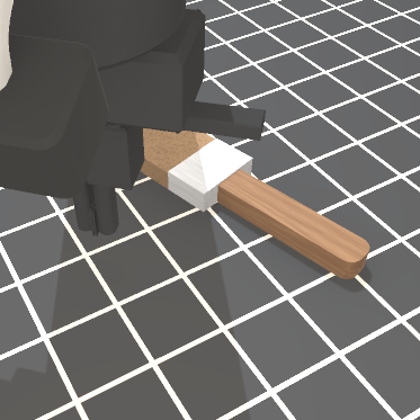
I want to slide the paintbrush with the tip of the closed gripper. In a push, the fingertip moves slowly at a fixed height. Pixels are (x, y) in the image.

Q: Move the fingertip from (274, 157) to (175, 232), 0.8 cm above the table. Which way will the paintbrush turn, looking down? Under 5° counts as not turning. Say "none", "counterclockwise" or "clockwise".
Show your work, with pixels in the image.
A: In the image, it goes mostly left.
The center of mass is at (220, 180).
The push's line passes below the center of mass.
Pushing left, below the center of mass, turns it clockwise.
Answer: clockwise
